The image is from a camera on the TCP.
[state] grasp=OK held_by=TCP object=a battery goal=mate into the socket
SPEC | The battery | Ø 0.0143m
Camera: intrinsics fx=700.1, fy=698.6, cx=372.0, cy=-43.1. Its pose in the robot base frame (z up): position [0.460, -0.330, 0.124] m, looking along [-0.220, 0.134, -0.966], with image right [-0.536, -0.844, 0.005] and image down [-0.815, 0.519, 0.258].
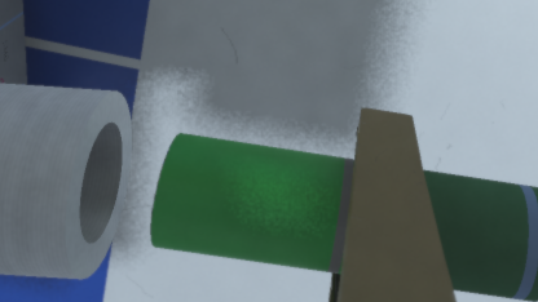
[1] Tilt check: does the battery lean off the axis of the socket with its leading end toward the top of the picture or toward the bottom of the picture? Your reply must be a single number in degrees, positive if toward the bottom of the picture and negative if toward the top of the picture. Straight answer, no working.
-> -5
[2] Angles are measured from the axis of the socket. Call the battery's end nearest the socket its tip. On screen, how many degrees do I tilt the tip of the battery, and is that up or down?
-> 5°, down
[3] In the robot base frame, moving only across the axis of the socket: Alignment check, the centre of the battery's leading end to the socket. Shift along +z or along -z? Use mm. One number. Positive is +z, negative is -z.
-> 1
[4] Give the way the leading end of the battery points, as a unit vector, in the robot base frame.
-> [0.67, 0.74, 0.00]
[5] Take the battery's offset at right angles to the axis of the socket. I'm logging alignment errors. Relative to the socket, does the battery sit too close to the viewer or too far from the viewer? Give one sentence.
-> It sits too far from the viewer.
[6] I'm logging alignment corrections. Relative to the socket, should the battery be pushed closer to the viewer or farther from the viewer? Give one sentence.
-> It should be pushed closer to the viewer.
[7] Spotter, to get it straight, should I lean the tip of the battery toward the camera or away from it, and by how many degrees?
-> Away from the camera, 3°
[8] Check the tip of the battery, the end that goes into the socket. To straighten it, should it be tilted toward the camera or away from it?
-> Away from it
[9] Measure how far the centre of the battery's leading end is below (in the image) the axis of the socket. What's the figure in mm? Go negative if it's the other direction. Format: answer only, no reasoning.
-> 0
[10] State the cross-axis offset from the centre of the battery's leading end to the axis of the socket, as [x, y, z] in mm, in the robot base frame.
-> [1.1, -0.8, 1.4]
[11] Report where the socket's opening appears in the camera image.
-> [102, 181]
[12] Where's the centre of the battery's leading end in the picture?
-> [165, 188]
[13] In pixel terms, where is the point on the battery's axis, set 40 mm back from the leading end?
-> [466, 232]
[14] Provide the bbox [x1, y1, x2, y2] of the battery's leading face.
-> [148, 132, 180, 246]
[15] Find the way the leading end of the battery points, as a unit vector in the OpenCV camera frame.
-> [-0.99, -0.16, -0.05]
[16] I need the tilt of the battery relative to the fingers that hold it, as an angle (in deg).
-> 90 deg
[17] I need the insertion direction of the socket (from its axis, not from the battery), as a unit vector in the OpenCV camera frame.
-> [-1.00, -0.07, -0.03]
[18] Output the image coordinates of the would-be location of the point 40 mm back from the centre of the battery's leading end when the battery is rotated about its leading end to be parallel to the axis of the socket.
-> [470, 207]
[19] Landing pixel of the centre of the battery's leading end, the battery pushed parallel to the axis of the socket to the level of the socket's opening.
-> [107, 184]
